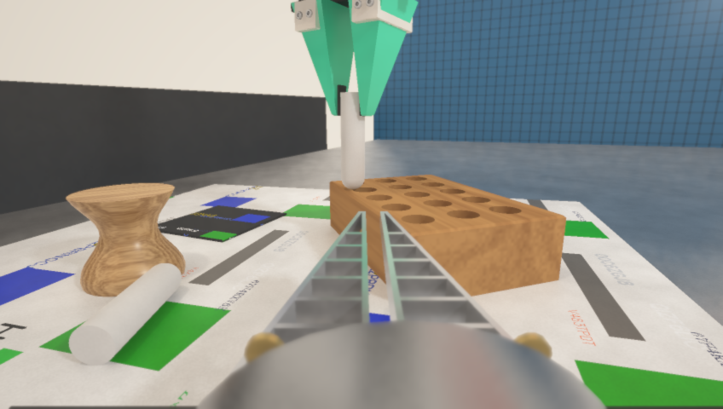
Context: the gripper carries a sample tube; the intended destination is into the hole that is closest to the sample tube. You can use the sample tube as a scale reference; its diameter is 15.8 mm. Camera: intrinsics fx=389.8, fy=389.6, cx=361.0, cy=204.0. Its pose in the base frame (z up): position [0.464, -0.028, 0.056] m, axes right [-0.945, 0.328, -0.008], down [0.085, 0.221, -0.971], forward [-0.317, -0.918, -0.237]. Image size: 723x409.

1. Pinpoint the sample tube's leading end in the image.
[352, 189]
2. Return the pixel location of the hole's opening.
[364, 189]
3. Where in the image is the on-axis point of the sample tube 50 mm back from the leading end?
[352, 113]
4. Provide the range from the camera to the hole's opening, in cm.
26.3 cm
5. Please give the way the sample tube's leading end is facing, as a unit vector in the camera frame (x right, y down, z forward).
[0.00, 0.97, 0.23]
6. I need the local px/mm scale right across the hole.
1.5
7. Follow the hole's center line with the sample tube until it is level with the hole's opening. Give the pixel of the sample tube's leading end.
[352, 189]
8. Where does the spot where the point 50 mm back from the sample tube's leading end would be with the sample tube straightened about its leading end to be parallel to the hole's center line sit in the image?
[352, 113]
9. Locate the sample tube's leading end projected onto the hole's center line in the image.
[364, 189]
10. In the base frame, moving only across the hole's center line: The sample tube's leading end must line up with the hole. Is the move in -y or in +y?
+y
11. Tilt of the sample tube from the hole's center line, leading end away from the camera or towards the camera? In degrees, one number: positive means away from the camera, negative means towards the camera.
0
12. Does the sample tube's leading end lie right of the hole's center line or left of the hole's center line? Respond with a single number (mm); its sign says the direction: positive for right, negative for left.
-8
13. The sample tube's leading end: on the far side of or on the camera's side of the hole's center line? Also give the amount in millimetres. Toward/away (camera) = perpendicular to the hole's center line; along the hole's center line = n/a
Can't tell exactly from this view: probably between 7 mm to the camera's side and 8 mm to the far side. A closer look or another angle would help.
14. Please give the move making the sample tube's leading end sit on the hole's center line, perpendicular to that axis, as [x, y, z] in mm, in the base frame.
[-7.1, 4.1, 0.0]
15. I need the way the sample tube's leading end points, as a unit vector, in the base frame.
[0.01, 0.00, -1.00]
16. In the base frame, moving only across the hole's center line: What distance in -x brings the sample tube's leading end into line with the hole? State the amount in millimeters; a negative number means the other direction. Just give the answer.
7
